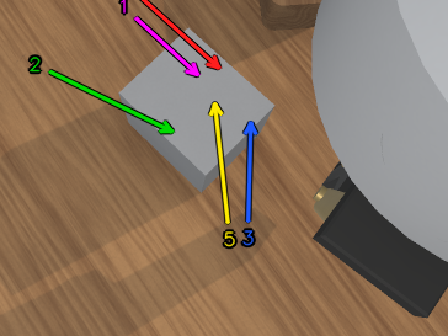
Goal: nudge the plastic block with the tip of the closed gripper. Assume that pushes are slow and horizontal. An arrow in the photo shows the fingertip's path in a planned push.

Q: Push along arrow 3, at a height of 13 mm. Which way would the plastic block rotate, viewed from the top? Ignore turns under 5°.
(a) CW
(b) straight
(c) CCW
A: c
